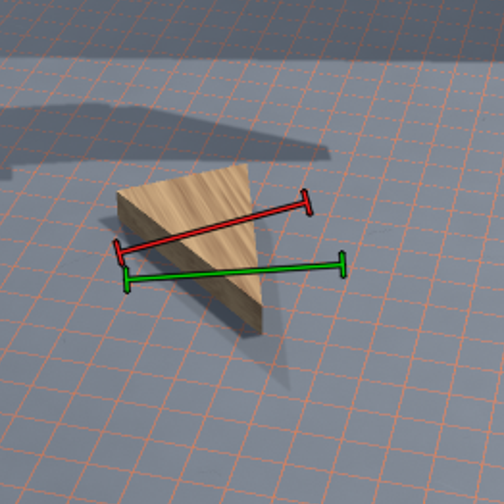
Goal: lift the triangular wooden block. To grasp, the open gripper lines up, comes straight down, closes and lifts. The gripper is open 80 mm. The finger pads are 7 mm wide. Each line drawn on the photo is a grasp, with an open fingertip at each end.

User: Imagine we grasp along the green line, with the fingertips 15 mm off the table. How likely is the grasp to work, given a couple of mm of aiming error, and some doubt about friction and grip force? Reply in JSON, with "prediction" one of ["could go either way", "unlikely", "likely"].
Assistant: {"prediction": "unlikely"}
